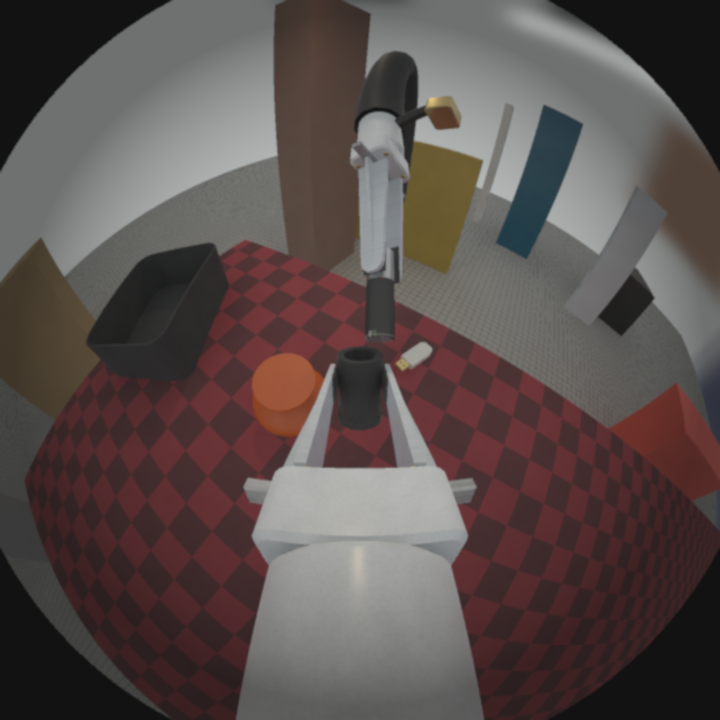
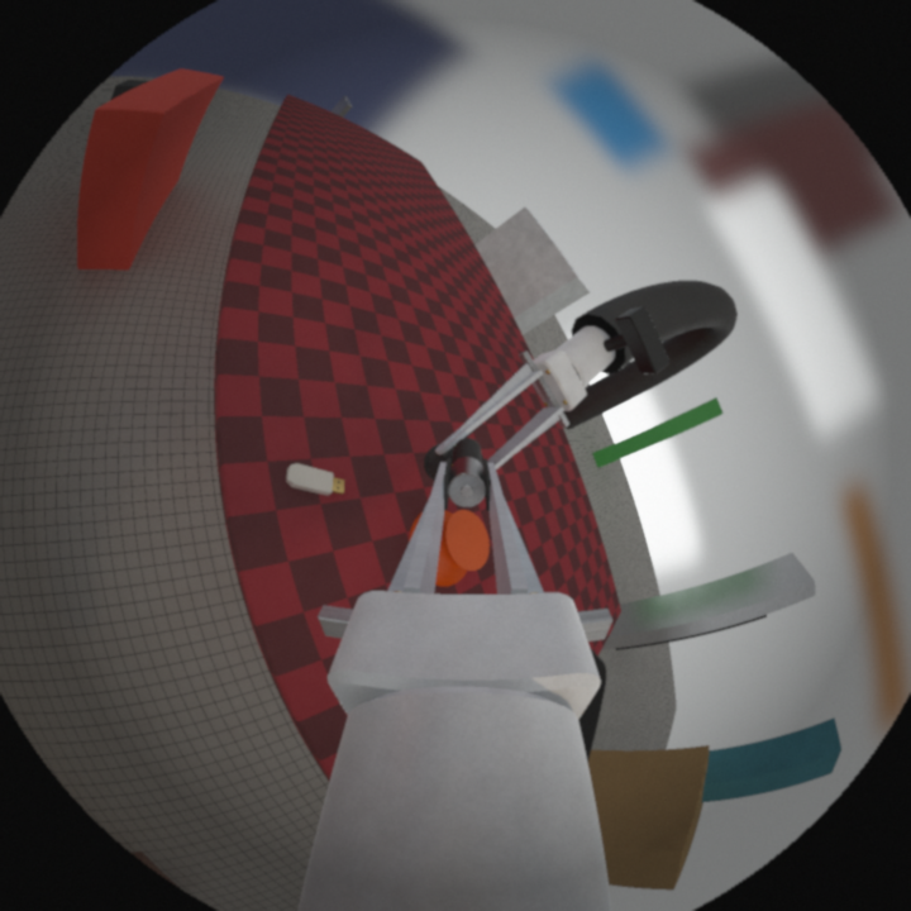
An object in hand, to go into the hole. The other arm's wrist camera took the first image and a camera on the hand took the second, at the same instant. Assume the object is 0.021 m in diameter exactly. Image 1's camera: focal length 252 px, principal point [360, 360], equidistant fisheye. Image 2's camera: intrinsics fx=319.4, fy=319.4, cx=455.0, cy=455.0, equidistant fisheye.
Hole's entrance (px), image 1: [359, 353]
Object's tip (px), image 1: [379, 339]
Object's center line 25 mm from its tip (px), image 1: [380, 306]
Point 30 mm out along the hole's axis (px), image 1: [359, 313]
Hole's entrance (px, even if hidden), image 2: [467, 466]
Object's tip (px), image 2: [467, 451]
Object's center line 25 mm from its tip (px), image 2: [467, 462]
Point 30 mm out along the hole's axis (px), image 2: [485, 469]
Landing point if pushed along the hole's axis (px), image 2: [460, 450]
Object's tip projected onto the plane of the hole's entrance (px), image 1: [379, 355]
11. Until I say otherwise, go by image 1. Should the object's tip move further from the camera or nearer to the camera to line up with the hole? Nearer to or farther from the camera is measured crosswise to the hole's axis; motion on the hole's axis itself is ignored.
Further
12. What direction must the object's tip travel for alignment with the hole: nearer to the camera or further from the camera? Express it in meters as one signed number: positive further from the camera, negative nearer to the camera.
0.0027
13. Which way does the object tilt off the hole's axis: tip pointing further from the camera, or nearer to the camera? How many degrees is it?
31° nearer
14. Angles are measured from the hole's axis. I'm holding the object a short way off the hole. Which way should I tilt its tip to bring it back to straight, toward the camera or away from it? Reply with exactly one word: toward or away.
away
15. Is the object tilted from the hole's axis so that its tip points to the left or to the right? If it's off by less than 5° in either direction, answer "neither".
neither
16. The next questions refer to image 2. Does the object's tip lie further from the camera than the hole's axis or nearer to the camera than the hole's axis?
Nearer
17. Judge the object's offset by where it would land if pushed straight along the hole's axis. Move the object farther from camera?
Yes
